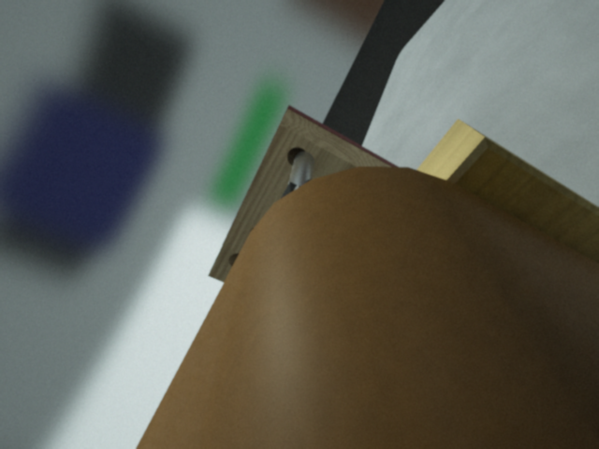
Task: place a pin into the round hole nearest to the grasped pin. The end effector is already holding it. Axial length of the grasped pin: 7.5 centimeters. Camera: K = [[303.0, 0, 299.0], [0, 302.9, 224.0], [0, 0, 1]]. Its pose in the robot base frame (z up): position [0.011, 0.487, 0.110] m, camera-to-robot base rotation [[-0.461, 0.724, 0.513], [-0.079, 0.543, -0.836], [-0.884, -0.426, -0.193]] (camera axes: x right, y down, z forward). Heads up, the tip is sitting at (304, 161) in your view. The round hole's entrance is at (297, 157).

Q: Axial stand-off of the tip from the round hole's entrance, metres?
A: 0.0001 m
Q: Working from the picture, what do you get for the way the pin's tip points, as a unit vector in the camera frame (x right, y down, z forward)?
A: [0.08, -0.54, 0.84]
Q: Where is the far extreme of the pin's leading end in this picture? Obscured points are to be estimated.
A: (302, 170)
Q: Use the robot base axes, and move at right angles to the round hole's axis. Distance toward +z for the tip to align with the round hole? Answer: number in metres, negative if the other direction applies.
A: 0.0043
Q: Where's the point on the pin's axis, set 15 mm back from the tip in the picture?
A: (302, 172)
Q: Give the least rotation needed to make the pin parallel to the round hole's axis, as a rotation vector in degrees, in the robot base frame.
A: [0, 0, 0]
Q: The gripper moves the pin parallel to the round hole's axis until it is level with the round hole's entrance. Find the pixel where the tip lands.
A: (304, 161)
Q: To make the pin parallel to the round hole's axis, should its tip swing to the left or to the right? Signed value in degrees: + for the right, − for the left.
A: 0
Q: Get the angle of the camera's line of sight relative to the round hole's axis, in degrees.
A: 21
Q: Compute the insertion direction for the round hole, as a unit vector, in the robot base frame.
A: [0.00, -1.00, 0.00]
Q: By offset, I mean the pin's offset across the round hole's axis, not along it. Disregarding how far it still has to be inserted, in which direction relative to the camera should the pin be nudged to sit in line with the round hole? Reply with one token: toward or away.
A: toward
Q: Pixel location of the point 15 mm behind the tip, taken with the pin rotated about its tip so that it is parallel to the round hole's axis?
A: (302, 172)
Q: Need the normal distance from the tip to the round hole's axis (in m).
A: 0.0043
